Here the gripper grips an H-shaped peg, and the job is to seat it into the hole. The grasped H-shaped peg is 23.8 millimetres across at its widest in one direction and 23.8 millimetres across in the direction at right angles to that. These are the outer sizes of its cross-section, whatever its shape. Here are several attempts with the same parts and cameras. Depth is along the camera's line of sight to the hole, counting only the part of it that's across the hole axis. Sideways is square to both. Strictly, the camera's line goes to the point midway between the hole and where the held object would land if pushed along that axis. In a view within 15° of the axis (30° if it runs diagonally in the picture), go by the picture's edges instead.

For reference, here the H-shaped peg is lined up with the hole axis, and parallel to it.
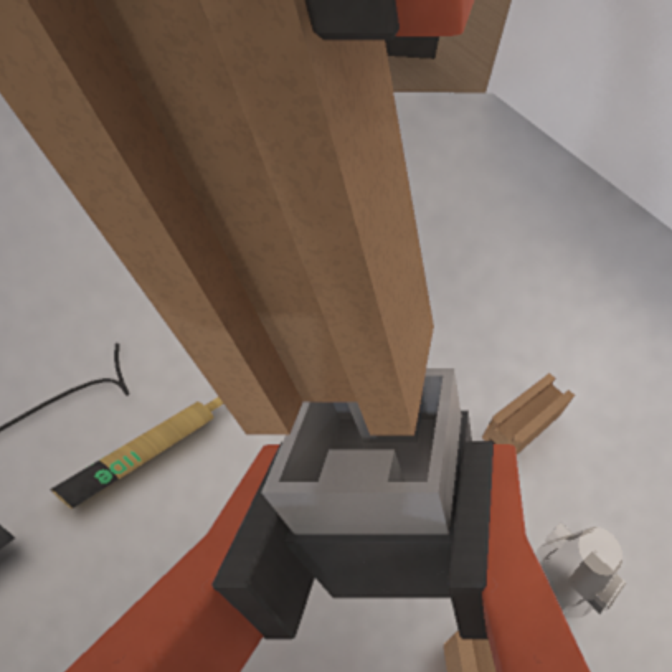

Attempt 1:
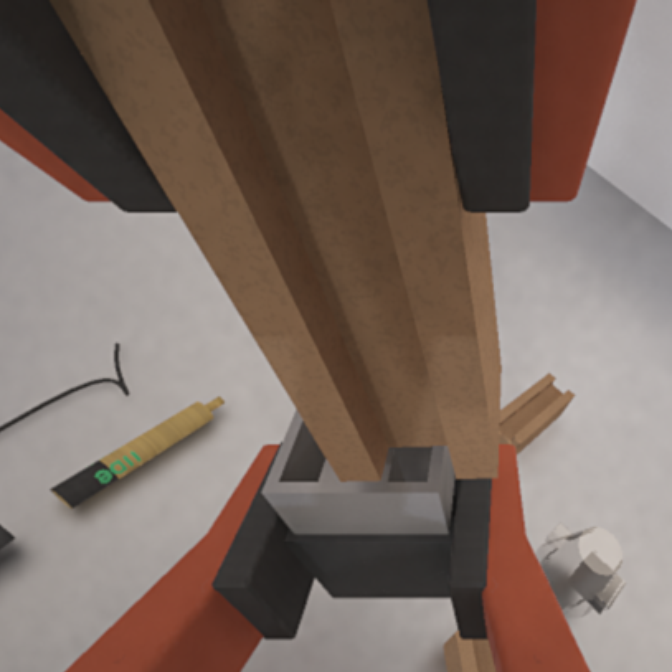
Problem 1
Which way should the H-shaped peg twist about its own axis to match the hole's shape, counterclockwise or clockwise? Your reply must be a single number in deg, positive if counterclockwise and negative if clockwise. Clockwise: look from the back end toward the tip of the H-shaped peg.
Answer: 0

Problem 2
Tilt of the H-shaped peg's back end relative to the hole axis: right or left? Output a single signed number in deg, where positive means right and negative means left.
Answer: -2

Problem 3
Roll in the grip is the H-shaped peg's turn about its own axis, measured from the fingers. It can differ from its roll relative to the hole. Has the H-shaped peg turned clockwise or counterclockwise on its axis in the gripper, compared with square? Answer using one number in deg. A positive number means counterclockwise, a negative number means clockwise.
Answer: 0

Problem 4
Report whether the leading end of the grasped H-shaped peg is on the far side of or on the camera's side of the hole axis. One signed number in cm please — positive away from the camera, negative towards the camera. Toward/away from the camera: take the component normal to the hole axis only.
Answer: -0.70

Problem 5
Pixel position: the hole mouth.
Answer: [368, 423]

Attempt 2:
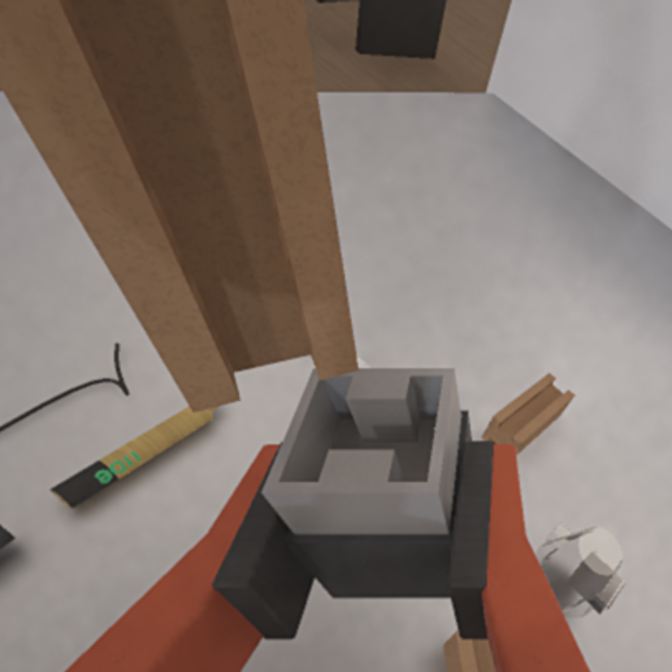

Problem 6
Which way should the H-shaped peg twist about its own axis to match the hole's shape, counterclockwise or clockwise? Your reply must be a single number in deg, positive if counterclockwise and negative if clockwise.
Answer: -29

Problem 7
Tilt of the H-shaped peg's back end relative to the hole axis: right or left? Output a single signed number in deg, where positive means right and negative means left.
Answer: 7

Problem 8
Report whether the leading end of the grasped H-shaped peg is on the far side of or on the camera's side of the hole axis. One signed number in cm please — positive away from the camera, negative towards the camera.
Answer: 1.47

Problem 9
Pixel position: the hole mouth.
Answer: [368, 423]
